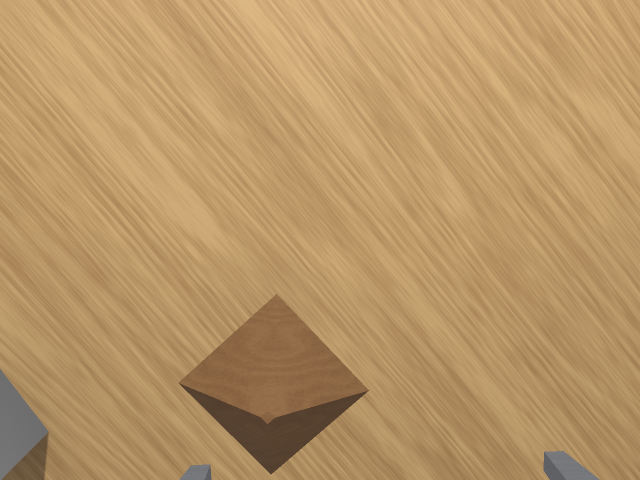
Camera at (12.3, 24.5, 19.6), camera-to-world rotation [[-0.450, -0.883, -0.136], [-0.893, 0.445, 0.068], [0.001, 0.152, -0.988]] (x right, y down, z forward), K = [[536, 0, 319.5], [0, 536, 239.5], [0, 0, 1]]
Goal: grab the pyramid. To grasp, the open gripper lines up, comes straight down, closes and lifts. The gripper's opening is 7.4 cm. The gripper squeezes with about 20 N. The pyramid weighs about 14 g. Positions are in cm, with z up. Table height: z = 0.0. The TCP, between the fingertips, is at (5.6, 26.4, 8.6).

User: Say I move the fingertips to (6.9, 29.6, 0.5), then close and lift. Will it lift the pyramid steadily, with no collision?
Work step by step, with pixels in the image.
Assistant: Open fingertips: (161, 353) and (359, 345)
Their height above the table: 0.5 cm
Way in: clear.
The fingers overlap it by 1.1 cm from their tips.
They meet a corner or a slope.
That's too steep for friction to hold.
Answer: No
